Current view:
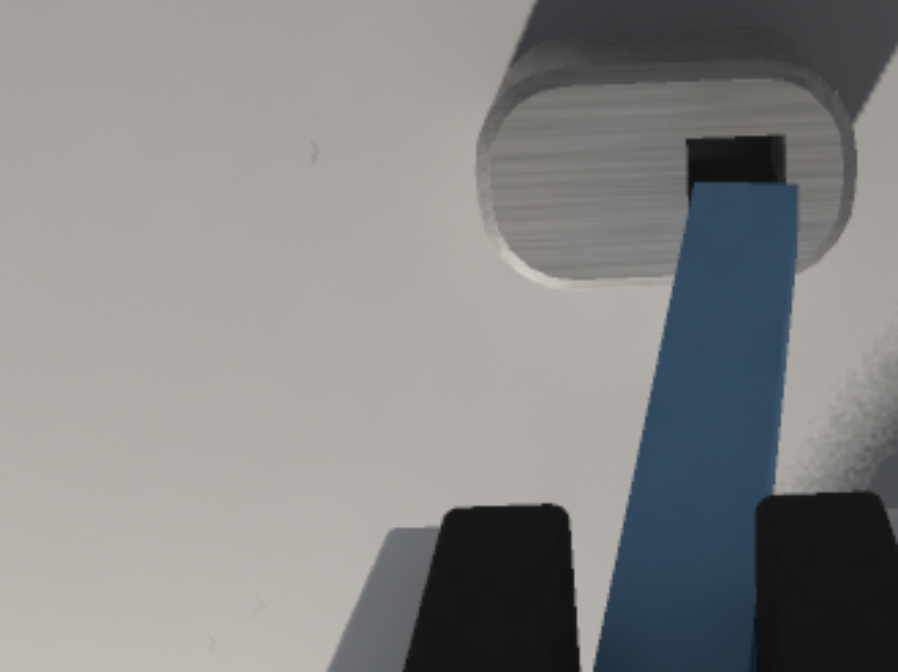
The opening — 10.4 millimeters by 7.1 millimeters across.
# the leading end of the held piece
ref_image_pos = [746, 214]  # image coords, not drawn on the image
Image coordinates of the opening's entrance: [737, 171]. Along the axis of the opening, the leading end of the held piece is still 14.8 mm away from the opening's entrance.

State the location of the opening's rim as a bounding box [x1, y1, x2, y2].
[686, 134, 787, 207]
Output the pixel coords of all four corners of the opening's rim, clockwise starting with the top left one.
[686, 138], [787, 134], [786, 203], [688, 207]
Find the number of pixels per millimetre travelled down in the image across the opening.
9.8
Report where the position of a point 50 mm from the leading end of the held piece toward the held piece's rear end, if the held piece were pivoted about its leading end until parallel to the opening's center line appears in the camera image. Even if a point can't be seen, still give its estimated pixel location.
[794, 397]
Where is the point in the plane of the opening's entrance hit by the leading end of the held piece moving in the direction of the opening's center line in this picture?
[737, 179]
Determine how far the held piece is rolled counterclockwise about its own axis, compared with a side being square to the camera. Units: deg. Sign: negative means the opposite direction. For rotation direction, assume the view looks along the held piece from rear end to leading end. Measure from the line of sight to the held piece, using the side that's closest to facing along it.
8.4
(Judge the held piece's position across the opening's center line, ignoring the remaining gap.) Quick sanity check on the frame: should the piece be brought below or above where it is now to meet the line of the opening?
Above
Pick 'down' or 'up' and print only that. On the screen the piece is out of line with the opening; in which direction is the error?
down
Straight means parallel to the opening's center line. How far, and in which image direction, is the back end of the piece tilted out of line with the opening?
7.3° to the left
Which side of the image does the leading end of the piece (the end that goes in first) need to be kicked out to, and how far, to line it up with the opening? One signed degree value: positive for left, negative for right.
7.3°
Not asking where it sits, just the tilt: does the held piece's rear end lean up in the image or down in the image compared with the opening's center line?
Down
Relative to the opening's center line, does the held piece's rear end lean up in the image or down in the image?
Down
